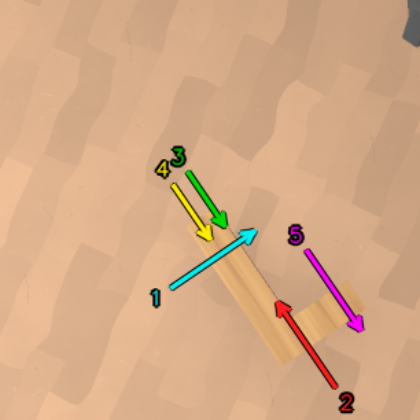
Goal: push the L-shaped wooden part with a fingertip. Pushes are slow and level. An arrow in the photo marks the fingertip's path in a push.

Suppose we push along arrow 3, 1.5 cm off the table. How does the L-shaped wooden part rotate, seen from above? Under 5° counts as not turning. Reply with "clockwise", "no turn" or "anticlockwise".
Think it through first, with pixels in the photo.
The push goes from (188, 172) to (224, 225).
In the photo, it goes mostly down.
The center of mass is at (272, 296).
The push's line passes through the center of mass.
Pushing down, through the center of mass, slides it with almost no turn.
Answer: no turn
